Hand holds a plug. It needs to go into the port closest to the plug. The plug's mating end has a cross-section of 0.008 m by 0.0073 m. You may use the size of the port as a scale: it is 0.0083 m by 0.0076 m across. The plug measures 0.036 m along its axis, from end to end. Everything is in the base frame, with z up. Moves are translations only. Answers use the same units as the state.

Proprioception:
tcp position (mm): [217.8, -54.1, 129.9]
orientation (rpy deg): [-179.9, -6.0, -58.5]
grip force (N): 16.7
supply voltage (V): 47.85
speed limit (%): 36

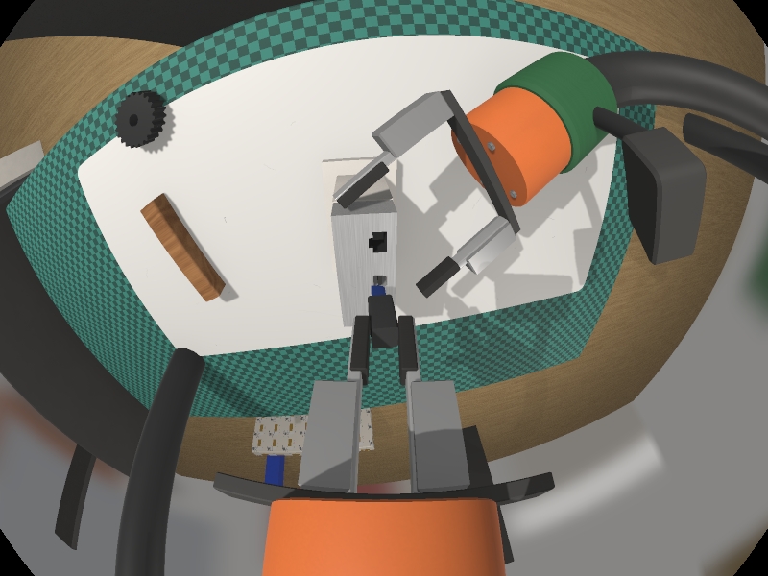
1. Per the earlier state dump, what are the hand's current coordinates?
[217.8, -54.1, 129.9]
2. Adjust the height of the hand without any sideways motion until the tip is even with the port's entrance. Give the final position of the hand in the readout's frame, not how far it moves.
[217.8, -54.1, 119.2]
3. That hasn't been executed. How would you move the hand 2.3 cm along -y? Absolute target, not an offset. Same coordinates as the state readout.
[217.8, -77.1, 129.9]
